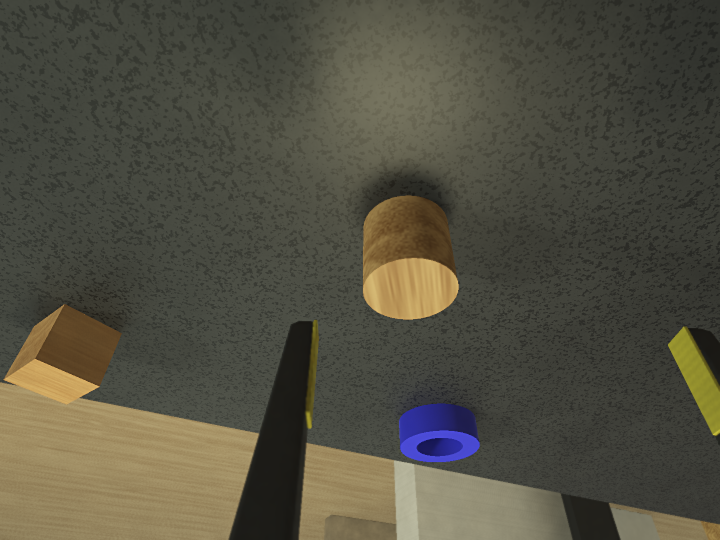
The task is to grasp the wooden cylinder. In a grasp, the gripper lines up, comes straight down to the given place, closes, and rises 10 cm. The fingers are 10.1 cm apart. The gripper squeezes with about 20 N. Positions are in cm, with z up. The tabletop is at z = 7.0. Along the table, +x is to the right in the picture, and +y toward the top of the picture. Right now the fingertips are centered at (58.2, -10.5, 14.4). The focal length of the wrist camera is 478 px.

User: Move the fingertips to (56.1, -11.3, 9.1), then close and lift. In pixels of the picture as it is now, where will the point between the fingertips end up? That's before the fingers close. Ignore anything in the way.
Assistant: (408, 224)

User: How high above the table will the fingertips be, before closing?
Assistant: 2.1 cm

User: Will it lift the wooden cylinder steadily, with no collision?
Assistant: No

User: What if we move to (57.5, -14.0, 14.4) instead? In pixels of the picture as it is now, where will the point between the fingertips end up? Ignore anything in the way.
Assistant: (453, 392)
